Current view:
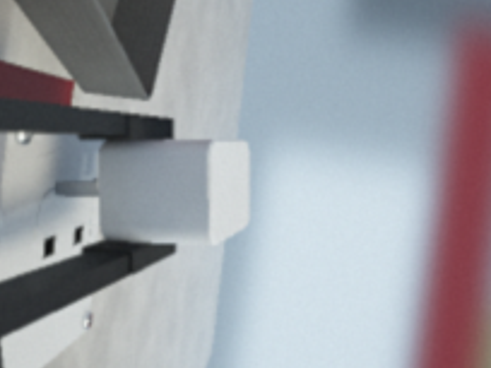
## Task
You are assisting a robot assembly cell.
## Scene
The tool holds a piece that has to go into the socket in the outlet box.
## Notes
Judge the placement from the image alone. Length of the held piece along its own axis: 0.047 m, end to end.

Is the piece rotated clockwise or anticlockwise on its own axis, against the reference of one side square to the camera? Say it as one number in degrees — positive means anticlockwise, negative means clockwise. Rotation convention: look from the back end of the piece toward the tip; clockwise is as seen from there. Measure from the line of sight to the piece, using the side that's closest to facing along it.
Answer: 4
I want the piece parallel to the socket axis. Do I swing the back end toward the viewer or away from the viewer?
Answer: away
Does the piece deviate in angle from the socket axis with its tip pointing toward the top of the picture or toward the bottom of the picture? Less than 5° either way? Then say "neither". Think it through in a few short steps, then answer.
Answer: Tip at (79, 185)
30 mm back along its center line: (173, 187)
If it were straight, that would be at (176, 201)
The difference has a component of 12.8 px toward the top of the picture
At about 3.53 px/mm, that's 12.8 / 3.53 = 3.6 mm
Its back end leans asin(3.6 / 30) = 7° that way, so its tip points toward the bottom of the picture
Answer: down
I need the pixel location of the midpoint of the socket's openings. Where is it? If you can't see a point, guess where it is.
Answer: (64, 240)
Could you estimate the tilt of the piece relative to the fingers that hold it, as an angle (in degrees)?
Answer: 90
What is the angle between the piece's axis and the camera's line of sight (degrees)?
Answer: 60
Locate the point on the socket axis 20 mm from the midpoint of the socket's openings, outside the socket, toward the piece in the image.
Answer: (127, 253)
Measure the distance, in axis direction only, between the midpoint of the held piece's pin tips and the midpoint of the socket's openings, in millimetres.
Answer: 2.2
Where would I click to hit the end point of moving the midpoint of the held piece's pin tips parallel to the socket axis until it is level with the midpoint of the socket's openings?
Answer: (73, 184)
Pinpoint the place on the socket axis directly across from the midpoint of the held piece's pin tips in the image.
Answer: (71, 242)
